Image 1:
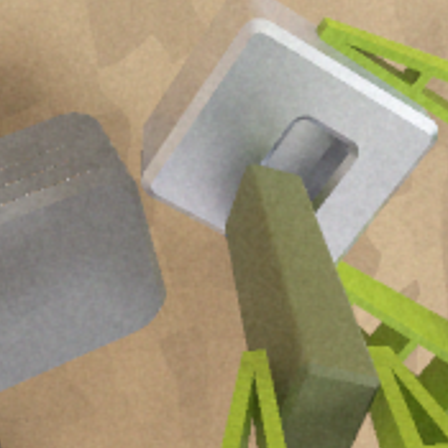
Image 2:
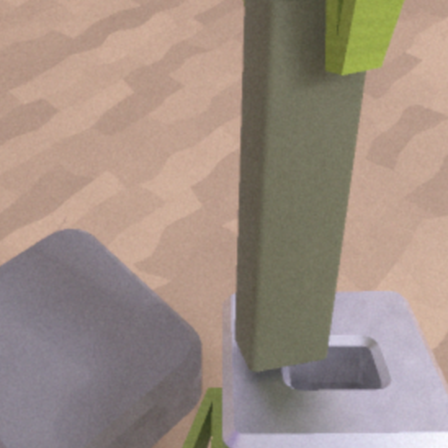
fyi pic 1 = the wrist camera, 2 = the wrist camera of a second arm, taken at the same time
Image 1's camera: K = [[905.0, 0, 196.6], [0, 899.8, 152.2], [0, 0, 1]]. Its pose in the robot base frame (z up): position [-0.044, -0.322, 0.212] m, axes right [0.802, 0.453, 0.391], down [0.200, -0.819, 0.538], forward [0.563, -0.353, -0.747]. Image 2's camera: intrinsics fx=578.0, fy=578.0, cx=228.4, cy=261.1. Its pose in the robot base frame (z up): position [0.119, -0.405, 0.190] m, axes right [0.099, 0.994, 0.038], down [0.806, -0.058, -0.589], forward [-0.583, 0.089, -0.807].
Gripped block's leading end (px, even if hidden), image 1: (262, 202)
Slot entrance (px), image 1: (303, 169)
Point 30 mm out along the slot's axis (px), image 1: (332, 249)
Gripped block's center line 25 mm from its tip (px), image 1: (280, 268)
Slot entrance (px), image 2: (332, 361)
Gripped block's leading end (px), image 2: (279, 350)
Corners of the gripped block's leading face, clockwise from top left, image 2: (238, 341), (303, 330), (322, 359), (253, 372)
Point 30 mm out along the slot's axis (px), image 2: (349, 220)
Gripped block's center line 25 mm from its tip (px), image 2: (288, 237)
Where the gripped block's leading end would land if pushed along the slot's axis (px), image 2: (279, 351)
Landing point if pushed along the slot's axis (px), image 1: (261, 201)

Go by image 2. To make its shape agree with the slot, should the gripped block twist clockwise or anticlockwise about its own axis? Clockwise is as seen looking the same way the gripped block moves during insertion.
Clockwise

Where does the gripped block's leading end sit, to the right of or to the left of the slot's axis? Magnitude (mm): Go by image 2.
10.3 mm left

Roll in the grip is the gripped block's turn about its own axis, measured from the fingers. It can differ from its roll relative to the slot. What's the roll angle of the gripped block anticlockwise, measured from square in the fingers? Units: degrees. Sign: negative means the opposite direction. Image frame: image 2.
-18

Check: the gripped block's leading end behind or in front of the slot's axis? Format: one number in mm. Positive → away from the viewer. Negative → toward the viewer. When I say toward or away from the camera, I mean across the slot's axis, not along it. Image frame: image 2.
1.1

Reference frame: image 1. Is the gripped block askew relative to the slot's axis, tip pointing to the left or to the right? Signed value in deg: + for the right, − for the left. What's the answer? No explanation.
-1
